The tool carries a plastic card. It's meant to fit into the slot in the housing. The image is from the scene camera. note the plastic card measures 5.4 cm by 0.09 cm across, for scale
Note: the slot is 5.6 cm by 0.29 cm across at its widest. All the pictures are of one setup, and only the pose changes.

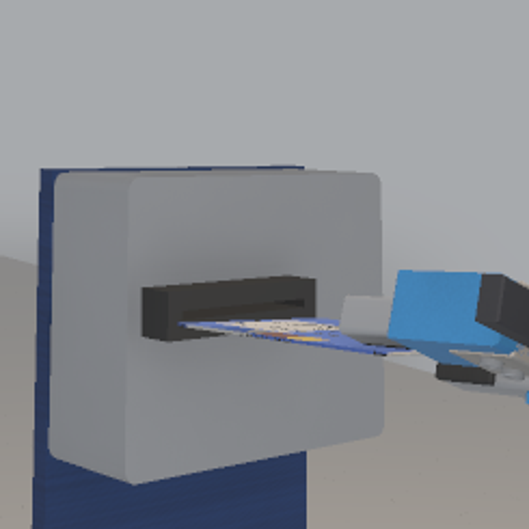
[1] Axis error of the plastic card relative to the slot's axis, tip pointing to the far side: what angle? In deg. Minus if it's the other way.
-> 7

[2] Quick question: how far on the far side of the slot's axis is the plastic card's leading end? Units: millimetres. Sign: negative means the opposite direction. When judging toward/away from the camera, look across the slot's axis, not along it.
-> -27.5

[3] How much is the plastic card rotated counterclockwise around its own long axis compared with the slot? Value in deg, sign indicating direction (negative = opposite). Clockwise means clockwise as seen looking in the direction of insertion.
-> -2

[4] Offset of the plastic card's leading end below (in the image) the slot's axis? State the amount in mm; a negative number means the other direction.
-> 3.5

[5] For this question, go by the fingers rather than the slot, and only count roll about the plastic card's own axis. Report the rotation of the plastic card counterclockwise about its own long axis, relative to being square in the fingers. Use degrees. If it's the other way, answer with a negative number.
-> 19

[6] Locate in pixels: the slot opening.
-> (245, 309)

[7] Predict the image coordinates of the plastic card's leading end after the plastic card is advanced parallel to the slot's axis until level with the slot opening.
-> (183, 309)

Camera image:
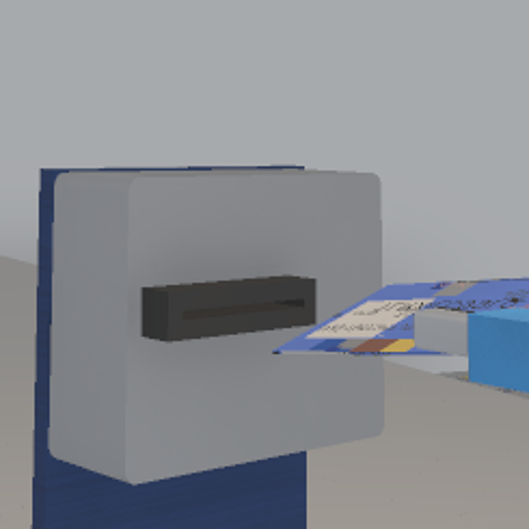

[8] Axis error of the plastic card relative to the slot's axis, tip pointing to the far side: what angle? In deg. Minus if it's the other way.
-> 7

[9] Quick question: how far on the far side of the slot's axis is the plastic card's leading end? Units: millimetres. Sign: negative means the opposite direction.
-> 7.1

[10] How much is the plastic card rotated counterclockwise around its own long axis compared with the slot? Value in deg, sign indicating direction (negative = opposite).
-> 18

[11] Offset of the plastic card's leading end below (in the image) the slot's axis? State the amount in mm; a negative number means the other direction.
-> -1.7

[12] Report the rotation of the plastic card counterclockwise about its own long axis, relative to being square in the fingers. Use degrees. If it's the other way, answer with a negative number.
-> 17

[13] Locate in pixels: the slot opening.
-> (245, 309)

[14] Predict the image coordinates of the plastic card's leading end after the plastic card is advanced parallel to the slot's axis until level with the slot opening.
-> (261, 306)

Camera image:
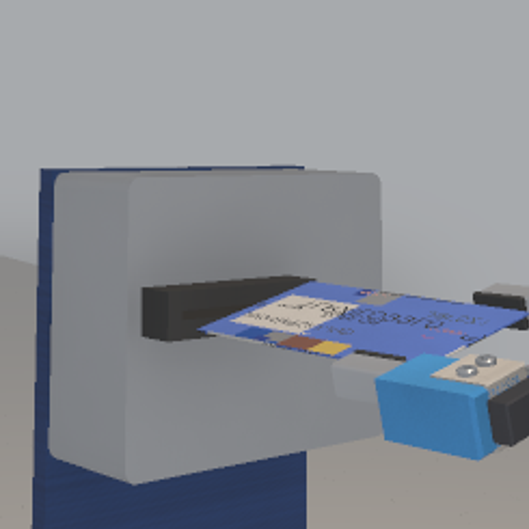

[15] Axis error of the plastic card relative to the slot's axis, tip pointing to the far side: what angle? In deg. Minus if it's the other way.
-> 0

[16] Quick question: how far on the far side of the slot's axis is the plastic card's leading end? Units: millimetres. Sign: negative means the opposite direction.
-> 2.1

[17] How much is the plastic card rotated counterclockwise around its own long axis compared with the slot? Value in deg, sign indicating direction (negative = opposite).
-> 12

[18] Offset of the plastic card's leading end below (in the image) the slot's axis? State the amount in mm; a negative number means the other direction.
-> -1.7

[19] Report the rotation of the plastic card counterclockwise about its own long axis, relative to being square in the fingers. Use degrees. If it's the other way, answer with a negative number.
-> 0

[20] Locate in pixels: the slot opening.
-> (245, 309)

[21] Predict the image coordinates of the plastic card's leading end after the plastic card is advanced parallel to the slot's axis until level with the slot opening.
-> (250, 304)
